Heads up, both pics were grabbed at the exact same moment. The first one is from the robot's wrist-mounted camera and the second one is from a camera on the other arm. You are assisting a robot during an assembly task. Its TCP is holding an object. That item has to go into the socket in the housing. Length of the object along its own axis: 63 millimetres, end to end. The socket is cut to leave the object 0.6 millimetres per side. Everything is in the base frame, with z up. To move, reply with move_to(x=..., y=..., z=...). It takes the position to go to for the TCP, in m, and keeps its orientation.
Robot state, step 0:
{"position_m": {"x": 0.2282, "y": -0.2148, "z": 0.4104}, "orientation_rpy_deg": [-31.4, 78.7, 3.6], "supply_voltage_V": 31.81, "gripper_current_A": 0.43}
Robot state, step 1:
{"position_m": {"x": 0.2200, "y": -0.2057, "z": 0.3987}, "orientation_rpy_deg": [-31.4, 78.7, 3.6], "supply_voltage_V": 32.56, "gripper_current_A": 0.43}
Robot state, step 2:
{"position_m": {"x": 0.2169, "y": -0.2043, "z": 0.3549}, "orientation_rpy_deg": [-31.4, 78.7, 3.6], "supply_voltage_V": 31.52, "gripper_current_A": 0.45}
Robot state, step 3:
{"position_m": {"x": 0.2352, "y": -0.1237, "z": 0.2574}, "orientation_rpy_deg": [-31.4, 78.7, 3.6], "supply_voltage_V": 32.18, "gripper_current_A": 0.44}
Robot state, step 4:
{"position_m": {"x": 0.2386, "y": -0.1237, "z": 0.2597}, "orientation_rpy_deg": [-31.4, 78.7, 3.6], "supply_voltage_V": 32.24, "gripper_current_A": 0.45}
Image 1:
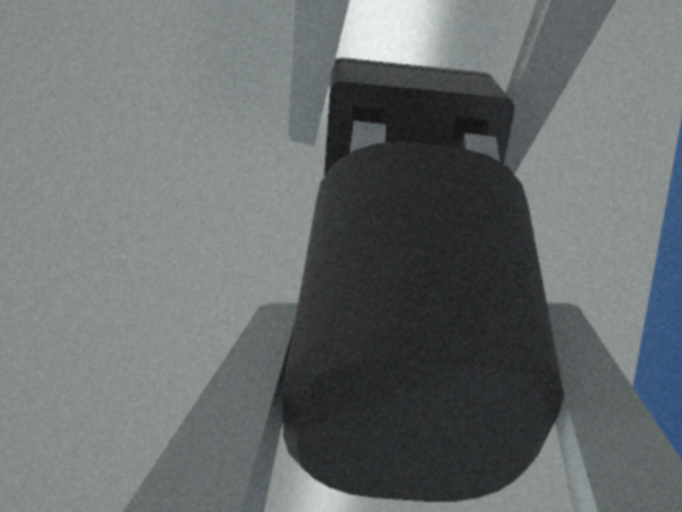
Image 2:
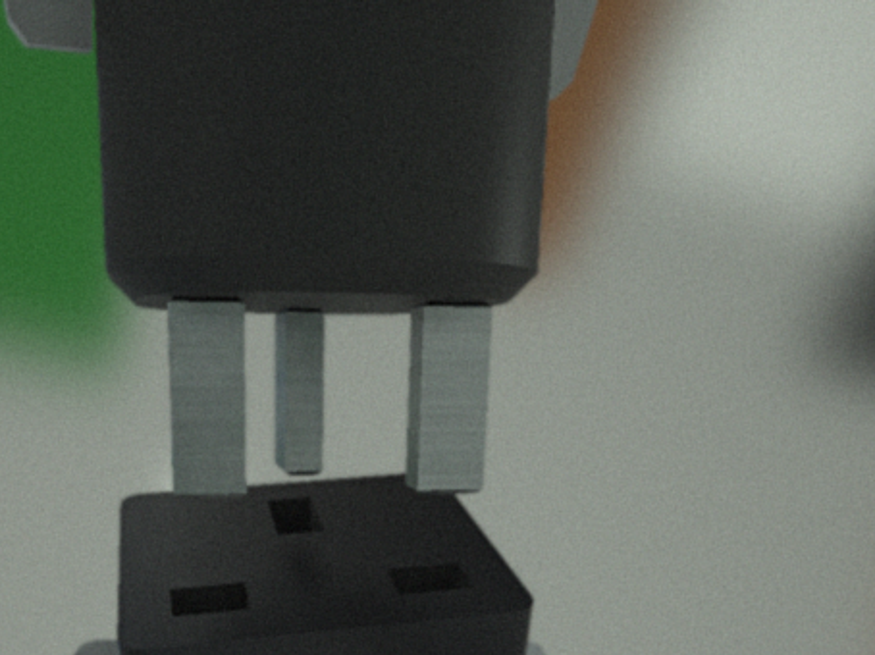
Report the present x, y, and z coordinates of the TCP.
{"x": 0.2386, "y": -0.1237, "z": 0.2597}
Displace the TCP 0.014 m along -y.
move_to(x=0.2386, y=-0.1377, z=0.2597)
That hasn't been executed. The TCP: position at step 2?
{"x": 0.2169, "y": -0.2043, "z": 0.3549}
